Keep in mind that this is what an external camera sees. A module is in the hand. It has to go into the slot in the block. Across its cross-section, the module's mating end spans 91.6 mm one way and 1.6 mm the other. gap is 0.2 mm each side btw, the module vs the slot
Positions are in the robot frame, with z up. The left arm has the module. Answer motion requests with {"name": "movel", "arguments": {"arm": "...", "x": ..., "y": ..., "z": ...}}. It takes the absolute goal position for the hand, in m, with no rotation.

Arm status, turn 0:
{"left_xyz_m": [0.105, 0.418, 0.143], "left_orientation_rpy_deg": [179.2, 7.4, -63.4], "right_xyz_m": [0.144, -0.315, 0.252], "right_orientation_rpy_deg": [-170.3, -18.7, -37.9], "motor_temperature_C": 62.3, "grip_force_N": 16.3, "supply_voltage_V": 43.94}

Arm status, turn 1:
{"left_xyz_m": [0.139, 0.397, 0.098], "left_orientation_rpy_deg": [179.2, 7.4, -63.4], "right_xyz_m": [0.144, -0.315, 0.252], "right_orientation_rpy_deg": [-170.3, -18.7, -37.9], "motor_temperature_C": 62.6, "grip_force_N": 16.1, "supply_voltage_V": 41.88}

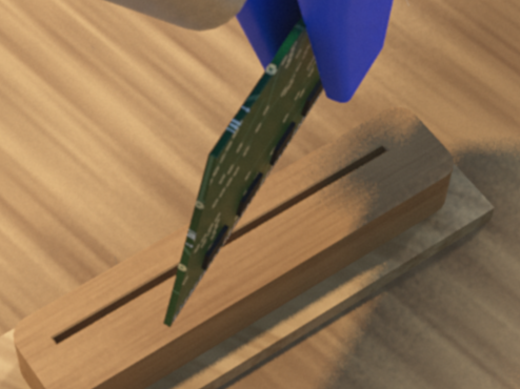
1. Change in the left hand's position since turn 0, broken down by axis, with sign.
[0.034, -0.021, -0.045]

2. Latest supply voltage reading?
41.88 V
